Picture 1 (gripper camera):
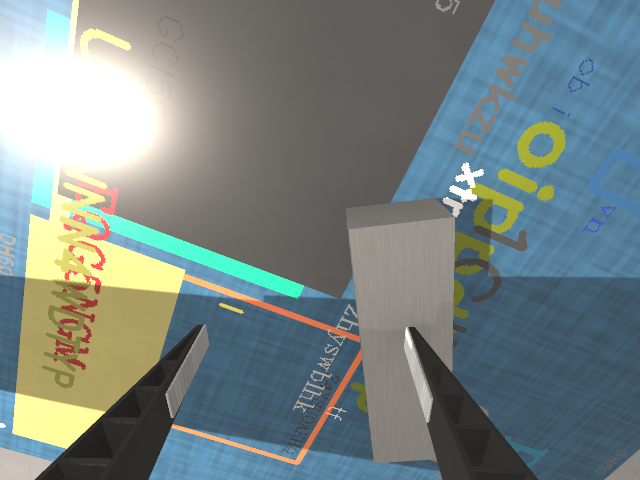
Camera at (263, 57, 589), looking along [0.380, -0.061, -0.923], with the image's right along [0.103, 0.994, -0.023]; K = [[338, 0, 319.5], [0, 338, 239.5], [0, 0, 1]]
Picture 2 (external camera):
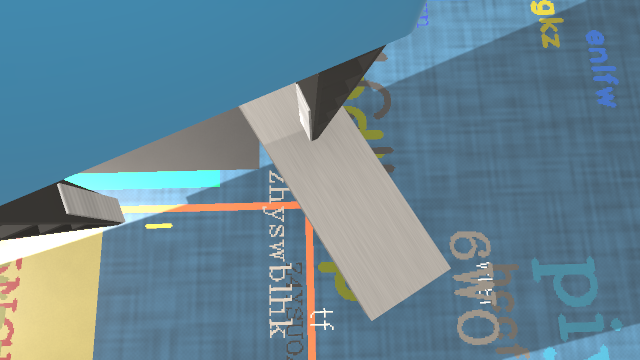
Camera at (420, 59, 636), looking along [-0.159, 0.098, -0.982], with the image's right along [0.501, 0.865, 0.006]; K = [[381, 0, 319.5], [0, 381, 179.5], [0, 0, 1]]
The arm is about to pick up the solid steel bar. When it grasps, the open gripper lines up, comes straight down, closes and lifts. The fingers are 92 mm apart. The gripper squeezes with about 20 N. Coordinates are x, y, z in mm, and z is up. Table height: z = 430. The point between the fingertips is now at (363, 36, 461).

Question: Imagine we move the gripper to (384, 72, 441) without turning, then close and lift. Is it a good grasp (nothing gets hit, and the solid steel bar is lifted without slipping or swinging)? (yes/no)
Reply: yes

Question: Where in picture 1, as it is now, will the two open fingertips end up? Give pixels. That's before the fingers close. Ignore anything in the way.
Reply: (293, 337) and (464, 339)

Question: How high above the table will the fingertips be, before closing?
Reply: 11 mm

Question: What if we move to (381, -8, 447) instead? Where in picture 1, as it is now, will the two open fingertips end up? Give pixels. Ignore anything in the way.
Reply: (142, 349) and (314, 351)

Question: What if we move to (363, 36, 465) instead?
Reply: (205, 339) and (406, 341)
